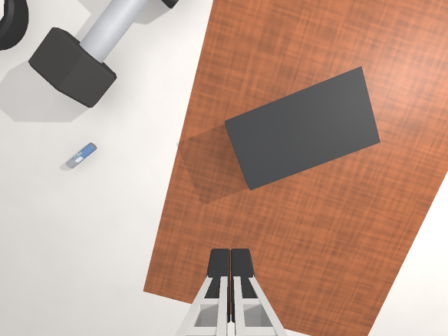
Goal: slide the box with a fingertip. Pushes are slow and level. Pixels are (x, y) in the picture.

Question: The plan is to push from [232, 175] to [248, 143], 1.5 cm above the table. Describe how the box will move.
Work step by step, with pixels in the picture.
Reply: In the picture, it goes mostly up.
The center of mass is at [295, 133].
The push's line passes left of the center of mass.
Pushing up, left of the center of mass, turns it clockwise.
Answer: It slides, and turns clockwise by about 15° (seen from above).
